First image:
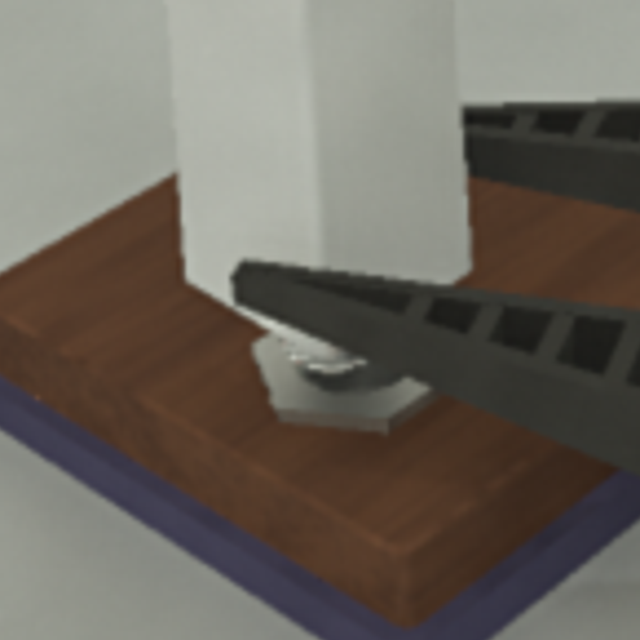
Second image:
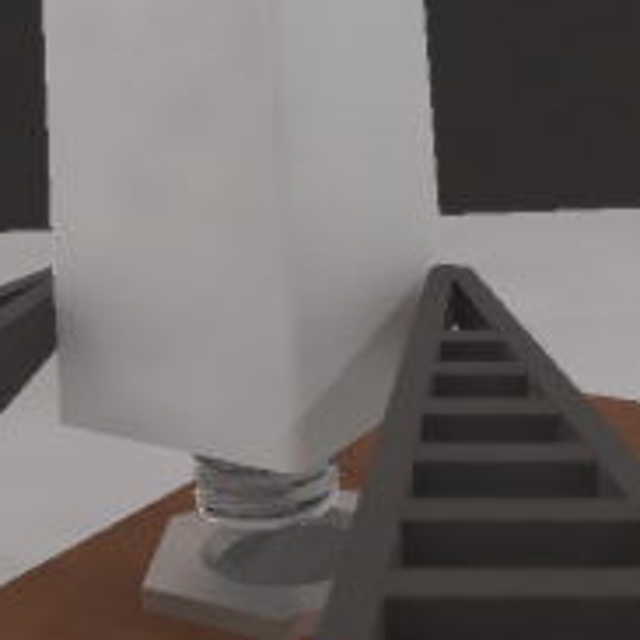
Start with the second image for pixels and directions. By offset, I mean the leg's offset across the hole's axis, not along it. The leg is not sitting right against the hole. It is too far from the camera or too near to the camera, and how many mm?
Too far from the camera, by 3 mm.

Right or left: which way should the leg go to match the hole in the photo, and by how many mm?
Right, 3 mm

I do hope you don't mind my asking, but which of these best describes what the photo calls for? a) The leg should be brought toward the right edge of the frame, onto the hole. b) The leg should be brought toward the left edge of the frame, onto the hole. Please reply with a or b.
a

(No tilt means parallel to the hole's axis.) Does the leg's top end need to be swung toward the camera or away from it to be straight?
The top end needs to be swung away from the camera.

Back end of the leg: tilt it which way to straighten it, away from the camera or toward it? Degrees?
Away from the camera, 2.8°
